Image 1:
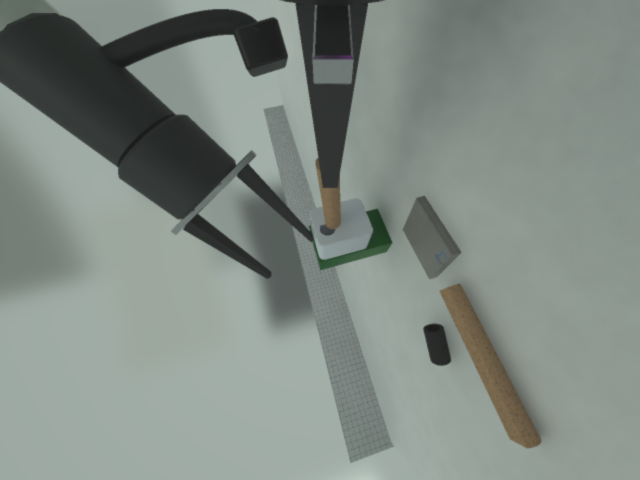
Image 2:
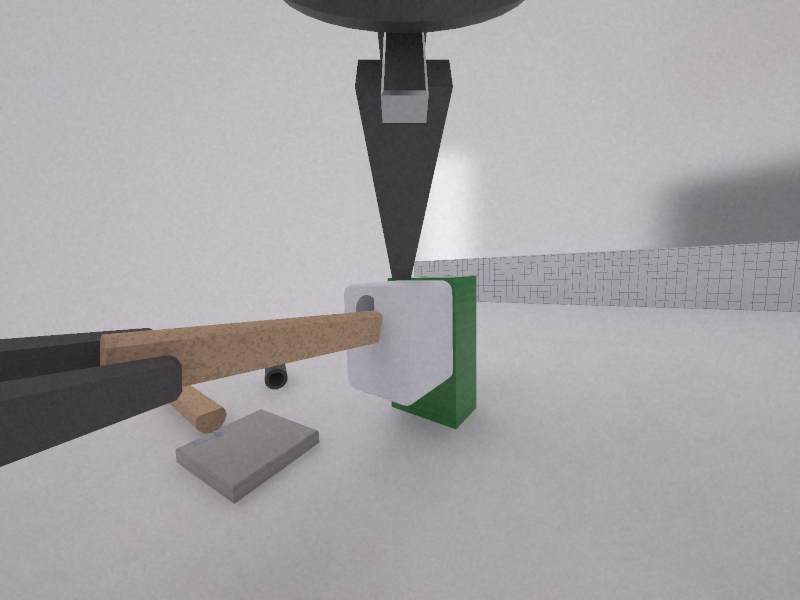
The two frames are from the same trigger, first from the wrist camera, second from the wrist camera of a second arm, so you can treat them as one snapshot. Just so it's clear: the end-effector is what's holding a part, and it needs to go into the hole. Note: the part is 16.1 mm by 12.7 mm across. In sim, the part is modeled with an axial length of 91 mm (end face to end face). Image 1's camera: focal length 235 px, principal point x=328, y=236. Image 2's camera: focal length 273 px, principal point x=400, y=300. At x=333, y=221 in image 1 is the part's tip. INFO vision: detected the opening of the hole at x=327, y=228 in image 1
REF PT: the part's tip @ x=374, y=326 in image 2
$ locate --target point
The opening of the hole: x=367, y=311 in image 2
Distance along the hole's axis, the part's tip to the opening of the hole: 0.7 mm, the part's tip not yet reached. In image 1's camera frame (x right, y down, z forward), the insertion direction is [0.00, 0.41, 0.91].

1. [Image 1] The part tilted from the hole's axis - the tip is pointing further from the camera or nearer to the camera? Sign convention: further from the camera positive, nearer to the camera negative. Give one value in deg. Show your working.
Tip at x=333, y=221
50 mm back along its center line: x=330, y=195
If it were straight, that would be at x=334, y=193
The difference has a component of 1.7 px nearer to the camera
At about 1.01 px/mm, that's 1.7 / 1.01 = 1.7 mm
Its rear end leans asin(1.7 / 50) = 2° that way, so its tip points further from the camera
So: 2

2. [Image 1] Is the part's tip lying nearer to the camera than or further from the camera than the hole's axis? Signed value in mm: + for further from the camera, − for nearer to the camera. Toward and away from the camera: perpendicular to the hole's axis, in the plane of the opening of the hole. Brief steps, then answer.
Image 1: tip at x=333, y=221, hole at x=327, y=228
Image 2: tip at x=374, y=326, hole at x=367, y=311
Let g be the gap along the axis, d the offset away from image 1's camera, and s the offset to the right in image 1
s ≈ 5.6 mm
In image 1 it looks 6.2 mm out along the axis: 0.44 g + 0.9 d - 0.02 s = 6.2
In image 2 it looks -1.9 mm out along the axis: 0.7 g - 0.63 d + 0.33 s = -1.9
Solving: g = 0.7 mm, d = 6.7 mm
So: 6.7

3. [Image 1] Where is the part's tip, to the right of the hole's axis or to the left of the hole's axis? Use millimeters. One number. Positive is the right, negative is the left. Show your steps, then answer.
Tip at x=333, y=221, hole at x=327, y=228
Gap along the axis ≈ 0.7 mm
Pushed straight in, it lands at x=333, y=222
Its miss has a component of 5.5 px to the right
Scale that way ≈ 0.98 px/mm
Offset = 5.5 / 0.98 = 5.6 mm
So: 5.6

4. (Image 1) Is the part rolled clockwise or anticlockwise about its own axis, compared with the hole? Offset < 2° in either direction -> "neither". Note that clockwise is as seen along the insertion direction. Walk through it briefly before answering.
Across its tip, its midline runs from x=325, y=222 to x=340, y=221
Matched to the hole, that would run from x=325, y=224 to x=340, y=219
So it's rolled about 10° clockwise
So: Clockwise
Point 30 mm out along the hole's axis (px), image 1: x=327, y=213
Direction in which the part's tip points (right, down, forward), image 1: [0.06, 0.38, 0.92]
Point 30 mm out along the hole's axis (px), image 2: x=317, y=320
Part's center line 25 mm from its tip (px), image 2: x=333, y=333
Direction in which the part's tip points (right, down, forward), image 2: [0.62, -0.03, 0.79]
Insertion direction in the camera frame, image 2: [0.60, -0.10, 0.79]
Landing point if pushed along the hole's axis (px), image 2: x=375, y=326

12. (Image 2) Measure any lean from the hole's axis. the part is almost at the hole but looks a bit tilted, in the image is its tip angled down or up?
its tip is angled down.

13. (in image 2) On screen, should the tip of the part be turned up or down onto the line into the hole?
up
